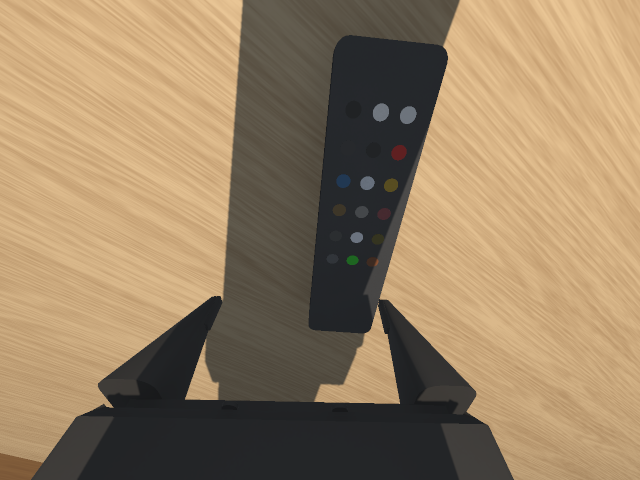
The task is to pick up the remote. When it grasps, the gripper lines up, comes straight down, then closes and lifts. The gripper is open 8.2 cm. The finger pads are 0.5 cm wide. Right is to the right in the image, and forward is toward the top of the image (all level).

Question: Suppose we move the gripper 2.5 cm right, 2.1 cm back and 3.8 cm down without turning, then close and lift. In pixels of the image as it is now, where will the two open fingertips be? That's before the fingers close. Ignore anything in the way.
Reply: (282, 281) and (402, 283)

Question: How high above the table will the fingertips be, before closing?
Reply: 0.7 cm

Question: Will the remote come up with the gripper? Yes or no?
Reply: Yes
